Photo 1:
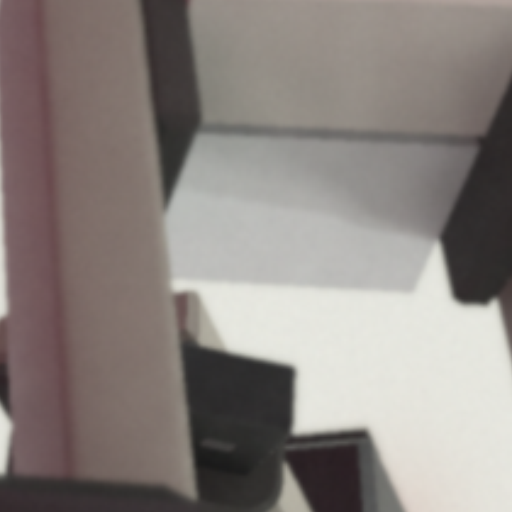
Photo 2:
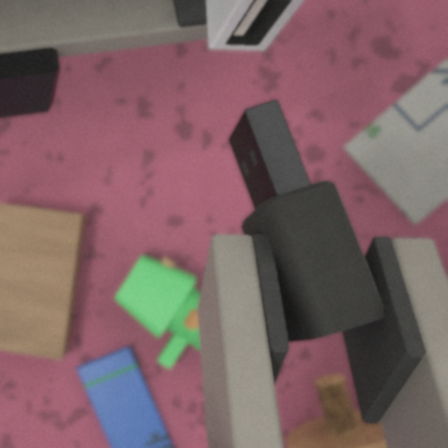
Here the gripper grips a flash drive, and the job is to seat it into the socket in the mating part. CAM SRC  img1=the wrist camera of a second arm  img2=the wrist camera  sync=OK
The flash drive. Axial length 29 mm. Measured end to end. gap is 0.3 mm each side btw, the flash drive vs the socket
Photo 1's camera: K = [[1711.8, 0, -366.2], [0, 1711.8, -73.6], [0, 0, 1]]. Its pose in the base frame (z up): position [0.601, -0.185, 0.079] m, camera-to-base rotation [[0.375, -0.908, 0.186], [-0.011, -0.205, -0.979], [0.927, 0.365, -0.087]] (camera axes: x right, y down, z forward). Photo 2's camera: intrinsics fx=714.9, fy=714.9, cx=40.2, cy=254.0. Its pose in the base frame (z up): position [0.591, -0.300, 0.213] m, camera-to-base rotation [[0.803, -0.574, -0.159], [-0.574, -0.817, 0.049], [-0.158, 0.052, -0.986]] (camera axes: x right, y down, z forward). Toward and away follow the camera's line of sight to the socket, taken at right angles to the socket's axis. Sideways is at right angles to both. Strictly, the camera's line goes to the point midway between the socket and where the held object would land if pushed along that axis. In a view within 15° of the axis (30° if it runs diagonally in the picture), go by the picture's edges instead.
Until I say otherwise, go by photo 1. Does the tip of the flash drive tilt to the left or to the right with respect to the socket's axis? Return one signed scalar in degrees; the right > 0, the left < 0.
+7

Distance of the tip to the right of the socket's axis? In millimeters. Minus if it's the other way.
-0.3

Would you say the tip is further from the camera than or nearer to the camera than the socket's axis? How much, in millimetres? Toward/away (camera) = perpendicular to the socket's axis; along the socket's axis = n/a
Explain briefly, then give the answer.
Photo 1: tip at (198, 378), socket at (252, 229)
Photo 2: tip at (250, 119), socket at (256, 23)
Let g be the gap along the axis, d the offset away from photo 1's camera, and s the offset to the right in photo 1
s ≈ -0.3 mm
In photo 1 it looks 10.0 mm out along the axis: 0.65 g - 0.76 d = 10.0
In photo 2 it looks 12.1 mm out along the axis: 0.88 g - 0.47 s = 12.1
Solving: g = 13.6 mm, d = -1.5 mm
So: 1.5 mm nearer

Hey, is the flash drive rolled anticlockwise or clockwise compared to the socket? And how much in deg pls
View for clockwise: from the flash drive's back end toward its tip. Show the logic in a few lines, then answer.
Across its tip, its midline runs from (102, 358) to (296, 399)
Matched to the socket, that would run from (101, 372) to (296, 384)
So it's rolled about 9° anticlockwise
So: 9° anticlockwise

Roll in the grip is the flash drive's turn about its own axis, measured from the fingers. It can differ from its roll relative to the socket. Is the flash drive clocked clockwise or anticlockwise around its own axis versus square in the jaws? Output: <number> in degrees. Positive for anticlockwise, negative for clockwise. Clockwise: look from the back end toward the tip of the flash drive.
0

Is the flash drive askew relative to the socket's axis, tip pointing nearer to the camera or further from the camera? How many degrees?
16° nearer

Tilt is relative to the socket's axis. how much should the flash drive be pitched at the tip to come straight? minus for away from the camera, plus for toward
-16°
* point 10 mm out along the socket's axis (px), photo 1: (219, 328)
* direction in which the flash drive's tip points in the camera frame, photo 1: [-0.06, -0.50, -0.86]
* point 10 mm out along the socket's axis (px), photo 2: (261, 91)
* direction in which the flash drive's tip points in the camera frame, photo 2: [-0.30, -0.94, 0.17]
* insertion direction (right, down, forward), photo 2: [0.00, -0.98, 0.20]
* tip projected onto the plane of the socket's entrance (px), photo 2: (245, 25)
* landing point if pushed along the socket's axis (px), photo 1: (241, 246)

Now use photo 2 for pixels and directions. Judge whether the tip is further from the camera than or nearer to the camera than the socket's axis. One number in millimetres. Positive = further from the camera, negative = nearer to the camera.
+0.3
